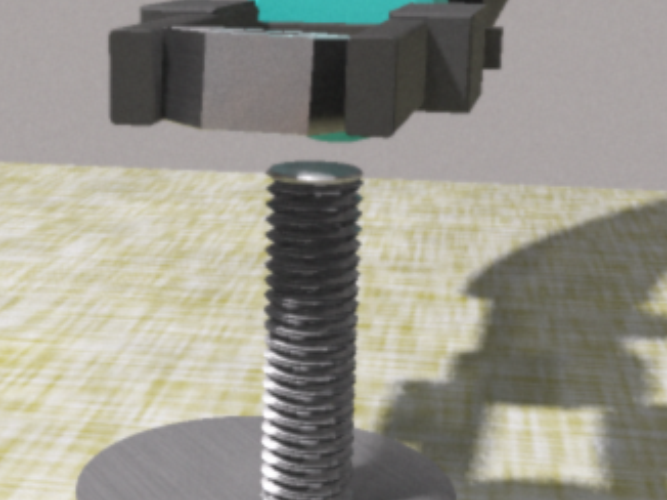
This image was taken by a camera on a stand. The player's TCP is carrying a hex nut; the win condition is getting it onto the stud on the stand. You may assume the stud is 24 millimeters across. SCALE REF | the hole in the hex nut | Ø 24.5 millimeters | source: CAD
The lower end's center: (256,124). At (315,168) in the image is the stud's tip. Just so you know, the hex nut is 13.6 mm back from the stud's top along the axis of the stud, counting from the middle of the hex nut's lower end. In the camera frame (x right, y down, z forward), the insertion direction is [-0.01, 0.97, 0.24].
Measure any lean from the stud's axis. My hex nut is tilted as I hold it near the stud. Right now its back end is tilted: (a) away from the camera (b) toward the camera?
a

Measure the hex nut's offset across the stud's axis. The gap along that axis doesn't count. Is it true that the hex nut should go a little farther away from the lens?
Yes

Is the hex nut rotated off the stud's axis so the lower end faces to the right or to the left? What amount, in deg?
2° left

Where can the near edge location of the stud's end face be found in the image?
(315,176)

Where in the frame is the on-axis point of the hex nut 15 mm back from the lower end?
(260,57)

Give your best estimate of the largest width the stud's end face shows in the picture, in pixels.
90

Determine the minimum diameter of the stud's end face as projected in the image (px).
16

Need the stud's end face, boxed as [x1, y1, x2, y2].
[270, 160, 360, 176]

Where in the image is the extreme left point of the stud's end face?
(270,167)

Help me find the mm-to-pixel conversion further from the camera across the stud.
0.7

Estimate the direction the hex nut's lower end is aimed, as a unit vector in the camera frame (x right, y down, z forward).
[-0.05, 0.98, 0.19]

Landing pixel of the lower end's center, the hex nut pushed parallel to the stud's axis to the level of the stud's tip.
(255,184)

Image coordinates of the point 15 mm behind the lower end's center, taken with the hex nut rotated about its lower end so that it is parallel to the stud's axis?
(257,57)

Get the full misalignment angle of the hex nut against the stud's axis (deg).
4
